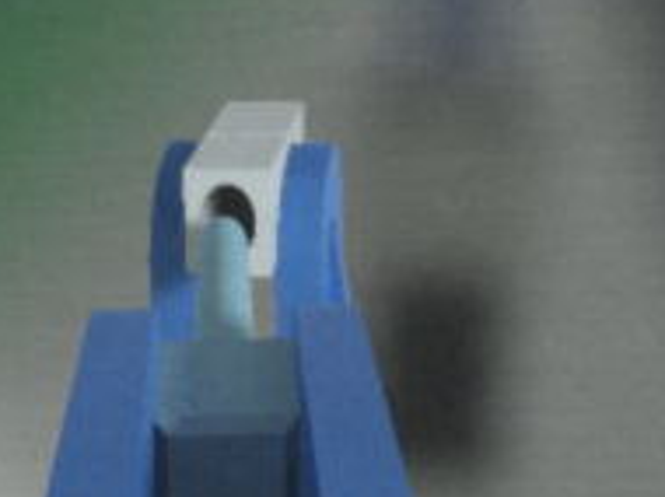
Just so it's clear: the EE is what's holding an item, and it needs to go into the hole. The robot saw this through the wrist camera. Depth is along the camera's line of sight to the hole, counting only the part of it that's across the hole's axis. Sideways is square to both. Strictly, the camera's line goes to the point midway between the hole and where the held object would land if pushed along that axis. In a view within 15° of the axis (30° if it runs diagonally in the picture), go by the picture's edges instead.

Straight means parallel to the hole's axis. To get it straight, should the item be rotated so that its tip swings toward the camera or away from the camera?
Toward the camera
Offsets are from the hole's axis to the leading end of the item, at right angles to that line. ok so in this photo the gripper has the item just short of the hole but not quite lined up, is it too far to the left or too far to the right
too far to the right
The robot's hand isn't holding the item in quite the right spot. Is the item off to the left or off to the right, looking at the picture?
It's off to the right.
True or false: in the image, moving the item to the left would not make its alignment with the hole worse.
True
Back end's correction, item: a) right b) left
b
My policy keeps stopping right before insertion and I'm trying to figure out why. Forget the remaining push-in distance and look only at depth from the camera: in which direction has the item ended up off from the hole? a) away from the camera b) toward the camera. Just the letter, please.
a
